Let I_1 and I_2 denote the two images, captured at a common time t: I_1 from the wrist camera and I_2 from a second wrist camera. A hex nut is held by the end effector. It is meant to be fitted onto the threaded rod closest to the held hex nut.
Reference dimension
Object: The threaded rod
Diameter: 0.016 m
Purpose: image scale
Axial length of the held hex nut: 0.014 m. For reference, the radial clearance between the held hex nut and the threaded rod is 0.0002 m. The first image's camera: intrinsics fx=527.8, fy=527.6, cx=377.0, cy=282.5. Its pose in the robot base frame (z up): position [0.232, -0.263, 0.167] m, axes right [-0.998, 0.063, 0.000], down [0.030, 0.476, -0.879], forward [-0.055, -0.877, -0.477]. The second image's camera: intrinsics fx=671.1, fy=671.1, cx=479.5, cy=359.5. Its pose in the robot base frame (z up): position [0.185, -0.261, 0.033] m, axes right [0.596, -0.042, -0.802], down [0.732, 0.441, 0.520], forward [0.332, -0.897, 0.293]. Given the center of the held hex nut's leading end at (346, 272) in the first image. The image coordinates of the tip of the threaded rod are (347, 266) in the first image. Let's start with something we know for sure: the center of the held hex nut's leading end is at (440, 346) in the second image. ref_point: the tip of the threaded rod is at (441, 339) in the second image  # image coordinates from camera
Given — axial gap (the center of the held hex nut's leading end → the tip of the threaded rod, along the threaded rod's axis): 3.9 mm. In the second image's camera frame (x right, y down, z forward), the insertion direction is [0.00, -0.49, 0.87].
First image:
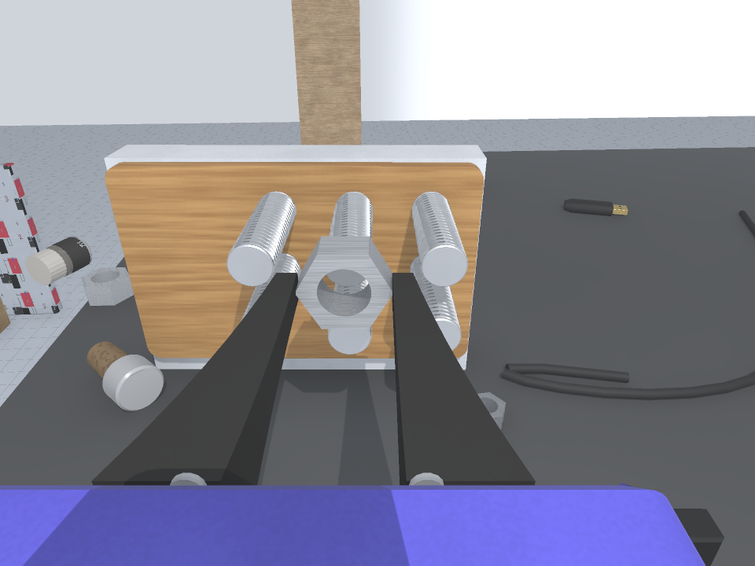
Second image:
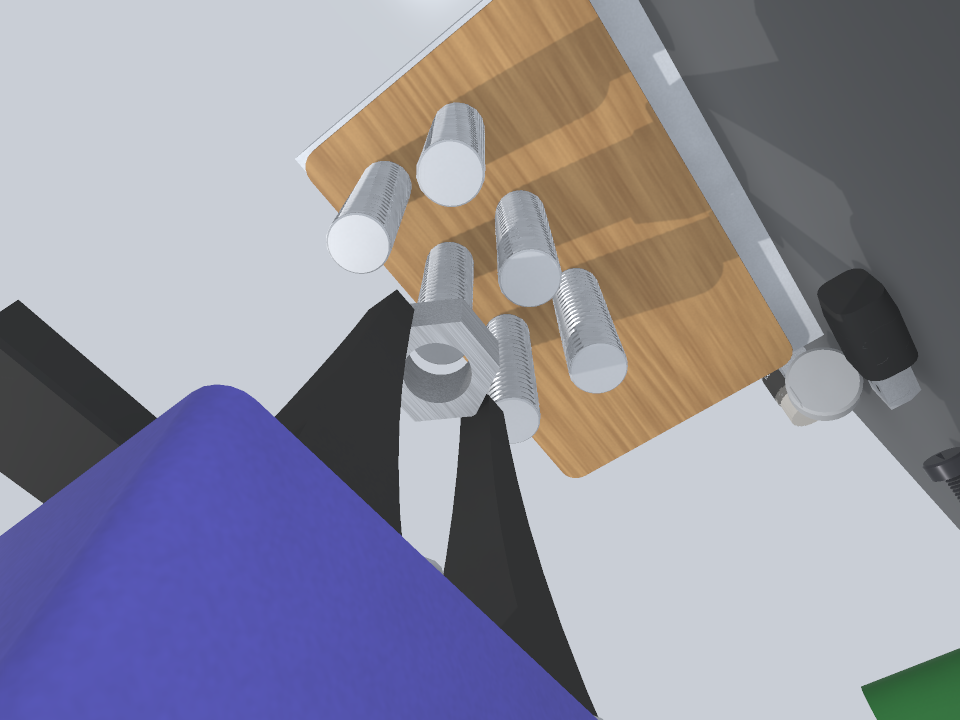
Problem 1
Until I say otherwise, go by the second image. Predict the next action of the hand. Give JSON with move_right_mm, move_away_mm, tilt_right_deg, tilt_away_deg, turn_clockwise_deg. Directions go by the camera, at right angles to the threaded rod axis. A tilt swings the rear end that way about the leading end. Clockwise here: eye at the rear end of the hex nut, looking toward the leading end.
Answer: {"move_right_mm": 0.0, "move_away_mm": 0.0, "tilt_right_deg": 0, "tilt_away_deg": 0, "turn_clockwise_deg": 0}
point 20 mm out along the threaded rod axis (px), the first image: (343, 297)
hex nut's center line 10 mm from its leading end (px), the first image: (344, 287)
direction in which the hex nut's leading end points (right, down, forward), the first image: [0.00, -0.48, 0.88]
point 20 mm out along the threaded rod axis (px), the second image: (436, 379)
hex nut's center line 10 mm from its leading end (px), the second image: (438, 366)
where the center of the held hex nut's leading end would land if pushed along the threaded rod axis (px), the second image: (441, 339)
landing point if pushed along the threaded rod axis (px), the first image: (347, 266)
